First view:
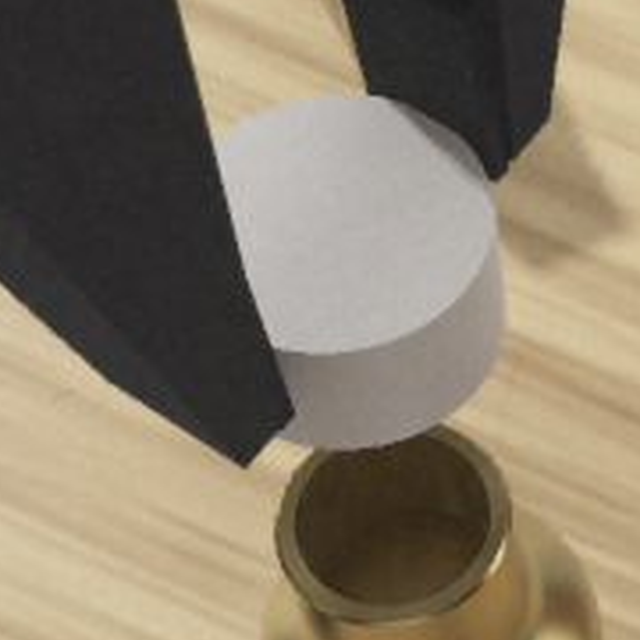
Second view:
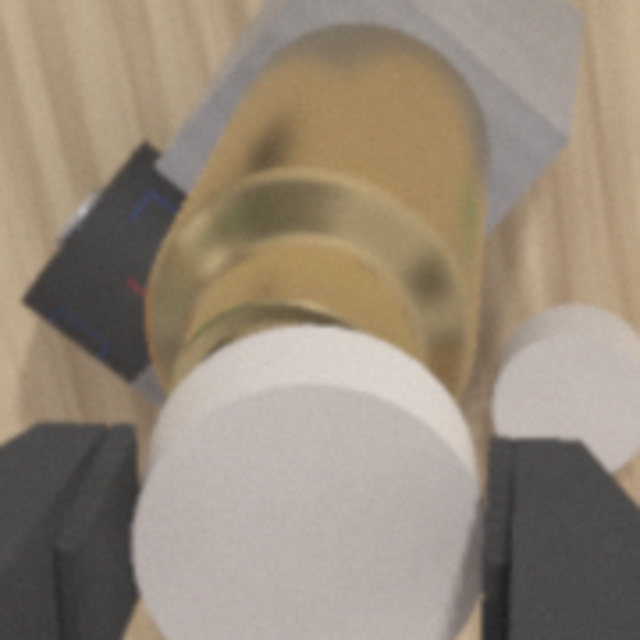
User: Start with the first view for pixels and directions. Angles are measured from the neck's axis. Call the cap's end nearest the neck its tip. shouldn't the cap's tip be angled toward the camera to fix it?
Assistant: no
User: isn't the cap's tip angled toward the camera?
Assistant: yes
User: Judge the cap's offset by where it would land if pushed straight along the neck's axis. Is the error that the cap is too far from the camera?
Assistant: Yes
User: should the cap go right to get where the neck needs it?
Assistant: no
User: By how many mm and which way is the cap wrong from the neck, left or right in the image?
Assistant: 1.7 mm right
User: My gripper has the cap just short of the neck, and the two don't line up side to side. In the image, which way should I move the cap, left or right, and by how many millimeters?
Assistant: Left, 1.7 mm
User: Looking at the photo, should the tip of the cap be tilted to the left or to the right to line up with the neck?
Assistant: To the right.
